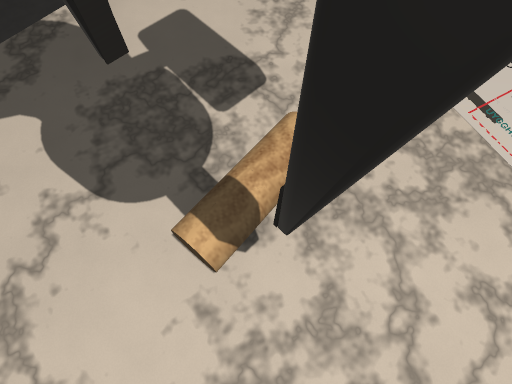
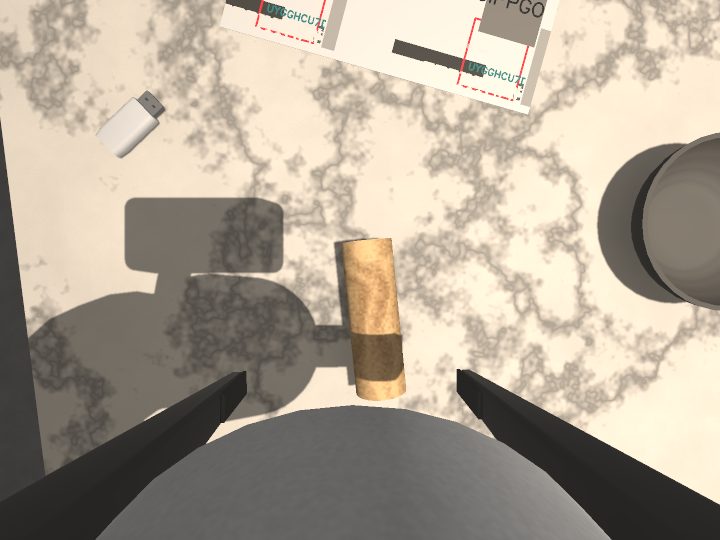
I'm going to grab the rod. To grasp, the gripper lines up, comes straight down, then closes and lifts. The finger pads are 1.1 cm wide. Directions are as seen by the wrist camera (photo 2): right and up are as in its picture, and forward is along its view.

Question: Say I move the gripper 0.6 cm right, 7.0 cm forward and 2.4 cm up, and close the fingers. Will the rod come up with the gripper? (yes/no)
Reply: yes
